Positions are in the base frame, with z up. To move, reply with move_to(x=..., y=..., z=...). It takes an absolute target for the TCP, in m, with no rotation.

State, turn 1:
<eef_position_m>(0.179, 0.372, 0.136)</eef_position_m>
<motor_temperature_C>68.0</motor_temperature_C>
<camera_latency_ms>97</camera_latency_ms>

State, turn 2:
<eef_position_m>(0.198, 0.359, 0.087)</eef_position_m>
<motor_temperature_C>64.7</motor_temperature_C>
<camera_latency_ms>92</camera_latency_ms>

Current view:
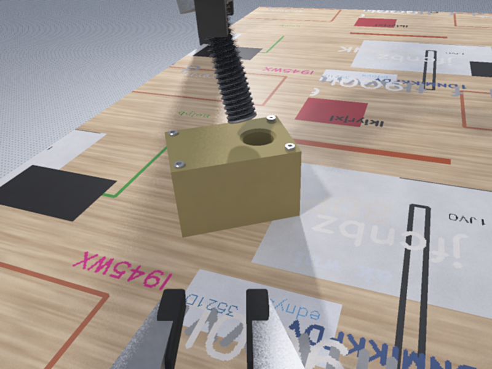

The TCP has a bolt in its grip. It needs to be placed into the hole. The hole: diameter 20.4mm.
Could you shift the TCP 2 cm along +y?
move_to(x=0.198, y=0.379, z=0.087)
